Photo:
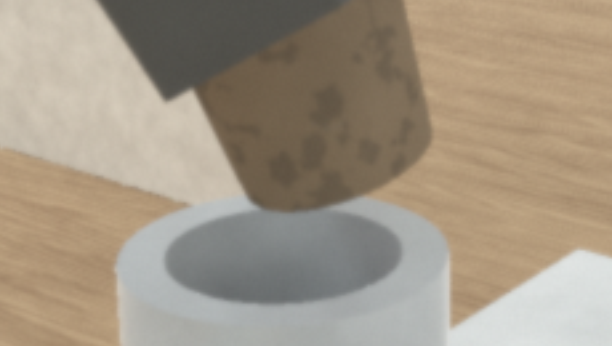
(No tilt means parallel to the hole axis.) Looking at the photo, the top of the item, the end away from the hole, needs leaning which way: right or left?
right
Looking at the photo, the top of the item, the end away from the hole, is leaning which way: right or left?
left
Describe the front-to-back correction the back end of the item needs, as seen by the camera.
Leaning away from the camera
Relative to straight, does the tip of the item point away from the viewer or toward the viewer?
away
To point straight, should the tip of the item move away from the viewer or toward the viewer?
toward
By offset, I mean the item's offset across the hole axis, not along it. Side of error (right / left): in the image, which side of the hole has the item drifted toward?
Right
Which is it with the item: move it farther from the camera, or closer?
Move it closer to the camera, 2.4 mm.
